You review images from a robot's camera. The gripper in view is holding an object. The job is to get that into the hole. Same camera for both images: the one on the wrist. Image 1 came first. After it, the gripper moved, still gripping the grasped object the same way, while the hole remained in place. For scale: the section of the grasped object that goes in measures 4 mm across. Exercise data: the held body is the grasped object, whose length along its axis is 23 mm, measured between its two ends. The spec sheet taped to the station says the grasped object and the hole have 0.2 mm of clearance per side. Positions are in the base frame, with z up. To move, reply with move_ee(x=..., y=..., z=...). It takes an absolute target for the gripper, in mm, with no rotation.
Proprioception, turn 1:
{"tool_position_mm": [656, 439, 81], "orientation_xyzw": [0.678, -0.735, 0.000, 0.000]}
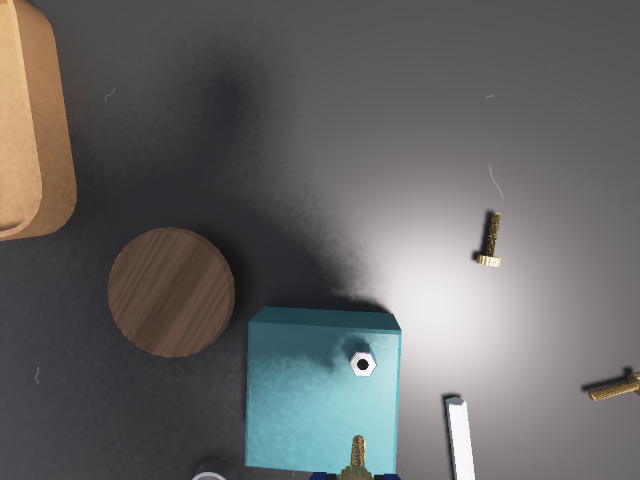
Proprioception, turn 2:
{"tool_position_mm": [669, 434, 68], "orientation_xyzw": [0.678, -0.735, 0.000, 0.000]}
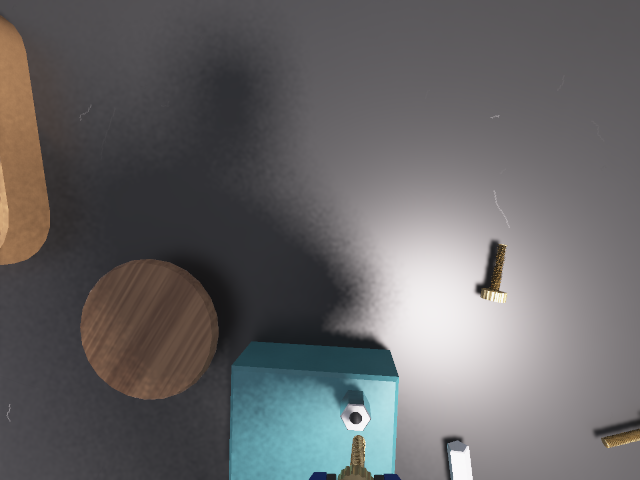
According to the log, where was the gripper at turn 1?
[656, 439, 81]

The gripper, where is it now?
[669, 434, 68]

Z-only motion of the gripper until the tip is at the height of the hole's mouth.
move_ee(x=669, y=434, z=58)
